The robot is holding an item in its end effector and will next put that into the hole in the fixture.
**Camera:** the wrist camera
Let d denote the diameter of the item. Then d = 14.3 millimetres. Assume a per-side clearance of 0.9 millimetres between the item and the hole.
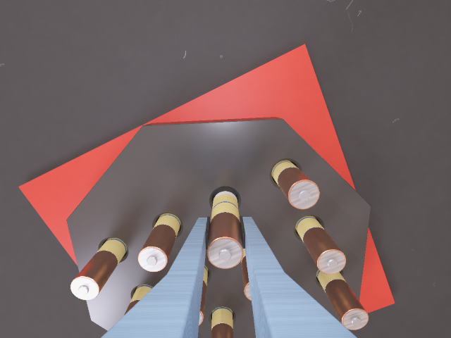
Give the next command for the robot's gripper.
It's lined up and straight, so push it straight in.
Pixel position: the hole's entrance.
(225, 201)
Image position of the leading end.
(225, 202)
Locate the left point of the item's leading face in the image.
(213, 202)
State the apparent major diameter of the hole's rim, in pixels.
27 px
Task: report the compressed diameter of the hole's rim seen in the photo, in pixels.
25 px
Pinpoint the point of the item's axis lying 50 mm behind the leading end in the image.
(225, 253)
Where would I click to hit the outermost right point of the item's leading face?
(237, 202)
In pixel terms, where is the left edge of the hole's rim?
(211, 201)
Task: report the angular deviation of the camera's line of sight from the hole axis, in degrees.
23°
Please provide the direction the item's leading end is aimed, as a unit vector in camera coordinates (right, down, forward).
[0.00, -0.26, 0.96]
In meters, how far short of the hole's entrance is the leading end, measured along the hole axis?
0.002 m
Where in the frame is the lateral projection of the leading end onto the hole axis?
(225, 202)
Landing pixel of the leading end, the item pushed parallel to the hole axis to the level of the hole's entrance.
(225, 201)
